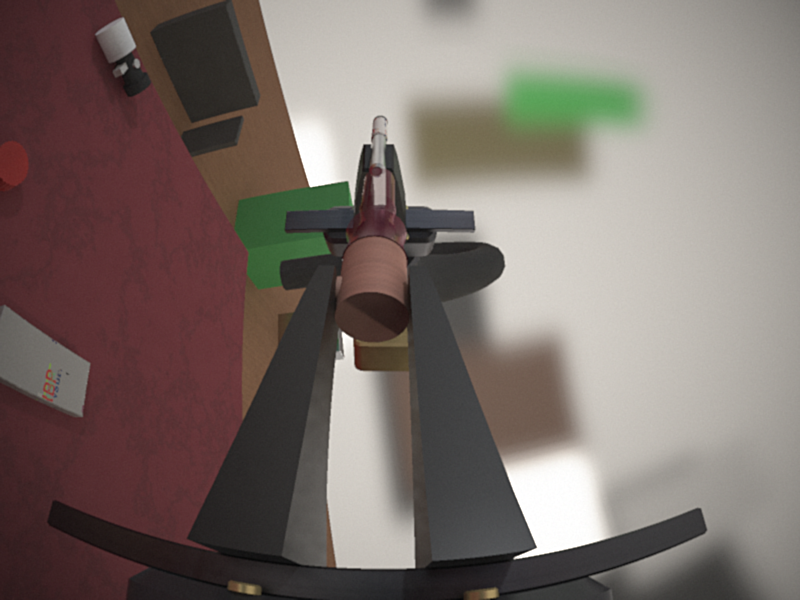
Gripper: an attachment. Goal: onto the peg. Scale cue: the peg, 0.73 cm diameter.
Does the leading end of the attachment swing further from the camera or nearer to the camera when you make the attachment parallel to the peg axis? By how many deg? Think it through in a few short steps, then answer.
Leading end at [379, 180]
50 mm back along its center line: [375, 252]
If it were straight, that would be at [377, 248]
The difference has a component of 3.3 px further from the camera
At about 2.65 px/mm, that's 3.3 / 2.65 = 1.2 mm
Its rear end leans asin(1.2 / 50) = 1° that way, so its leading end points nearer to the camera
=> 1° further
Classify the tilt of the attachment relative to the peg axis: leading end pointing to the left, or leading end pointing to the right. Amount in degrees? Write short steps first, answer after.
Leading end at [379, 180]
50 mm back along its center line: [375, 252]
If it were straight, that would be at [377, 248]
The difference has a component of 1.7 px to the left
At about 3.25 px/mm, that's 1.7 / 3.25 = 0.5 mm
Its rear end leans asin(0.5 / 50) = 1° that way, so its leading end points to the right
=> 1° right
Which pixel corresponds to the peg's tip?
[377, 171]
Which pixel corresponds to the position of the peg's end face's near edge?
[377, 166]
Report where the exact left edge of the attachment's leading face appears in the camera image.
[364, 180]
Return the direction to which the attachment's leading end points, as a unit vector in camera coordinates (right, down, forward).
[-0.03, -0.69, 0.72]
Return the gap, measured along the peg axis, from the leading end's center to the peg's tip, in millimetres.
13.5
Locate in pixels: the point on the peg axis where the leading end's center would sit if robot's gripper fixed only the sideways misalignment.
[376, 183]
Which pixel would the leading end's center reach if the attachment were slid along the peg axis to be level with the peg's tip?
[379, 168]
